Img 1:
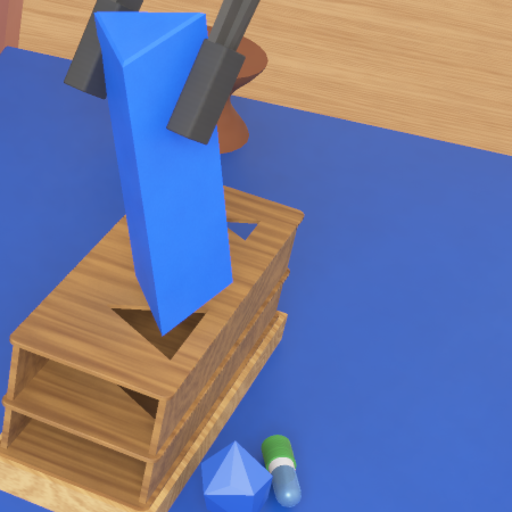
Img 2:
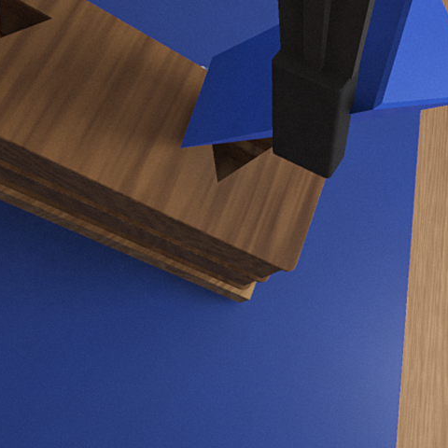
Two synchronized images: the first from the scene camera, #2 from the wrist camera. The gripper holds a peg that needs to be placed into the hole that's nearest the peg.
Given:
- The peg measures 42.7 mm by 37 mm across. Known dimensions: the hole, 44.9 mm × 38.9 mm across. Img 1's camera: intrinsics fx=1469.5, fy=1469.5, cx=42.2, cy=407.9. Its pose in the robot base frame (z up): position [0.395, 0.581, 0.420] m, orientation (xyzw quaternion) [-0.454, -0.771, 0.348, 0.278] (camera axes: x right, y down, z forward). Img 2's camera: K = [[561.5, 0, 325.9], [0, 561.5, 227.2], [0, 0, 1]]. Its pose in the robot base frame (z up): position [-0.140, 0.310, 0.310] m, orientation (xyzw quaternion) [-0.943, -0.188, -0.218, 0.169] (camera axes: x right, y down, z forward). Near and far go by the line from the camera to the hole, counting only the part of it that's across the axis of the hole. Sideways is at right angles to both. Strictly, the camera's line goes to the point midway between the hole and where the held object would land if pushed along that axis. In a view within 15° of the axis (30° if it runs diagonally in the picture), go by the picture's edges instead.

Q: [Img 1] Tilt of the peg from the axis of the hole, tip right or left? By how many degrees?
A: 15° right
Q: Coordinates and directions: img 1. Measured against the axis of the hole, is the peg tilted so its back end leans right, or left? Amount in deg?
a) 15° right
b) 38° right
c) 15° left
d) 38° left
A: c
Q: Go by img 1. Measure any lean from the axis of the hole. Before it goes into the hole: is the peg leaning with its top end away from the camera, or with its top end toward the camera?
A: toward
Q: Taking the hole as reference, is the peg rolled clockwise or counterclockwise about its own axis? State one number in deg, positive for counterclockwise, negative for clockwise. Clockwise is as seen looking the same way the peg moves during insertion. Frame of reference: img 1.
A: -22
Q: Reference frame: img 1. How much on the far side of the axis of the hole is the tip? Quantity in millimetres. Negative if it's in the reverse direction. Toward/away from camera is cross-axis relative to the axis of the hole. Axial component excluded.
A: 10.9
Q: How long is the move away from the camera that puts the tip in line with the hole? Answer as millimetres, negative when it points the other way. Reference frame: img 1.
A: -10.9
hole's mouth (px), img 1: (161, 324)
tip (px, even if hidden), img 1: (177, 299)
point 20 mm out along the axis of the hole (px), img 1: (169, 283)
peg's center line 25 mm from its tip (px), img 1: (170, 253)
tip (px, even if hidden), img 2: (220, 114)
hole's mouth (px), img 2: (237, 135)
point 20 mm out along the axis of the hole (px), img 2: (253, 117)
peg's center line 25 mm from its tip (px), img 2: (246, 107)
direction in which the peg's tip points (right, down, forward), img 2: [-0.58, -0.04, 0.82]
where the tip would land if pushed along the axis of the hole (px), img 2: (215, 120)
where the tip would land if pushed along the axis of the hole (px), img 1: (174, 312)
